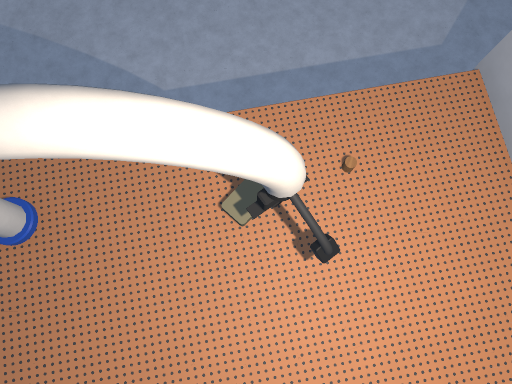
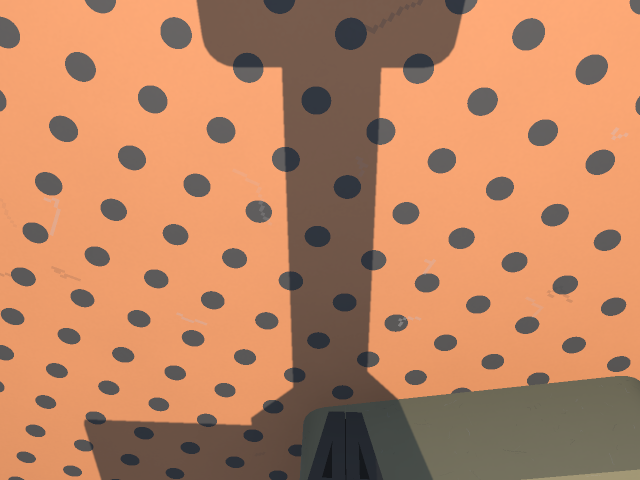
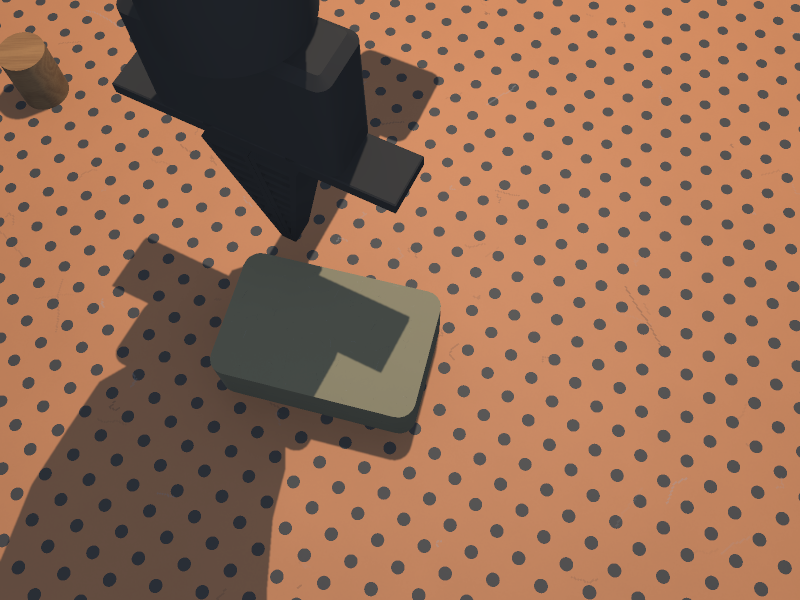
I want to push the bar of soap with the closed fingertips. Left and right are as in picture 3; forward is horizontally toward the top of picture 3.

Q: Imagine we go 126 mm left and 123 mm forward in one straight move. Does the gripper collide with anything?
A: No
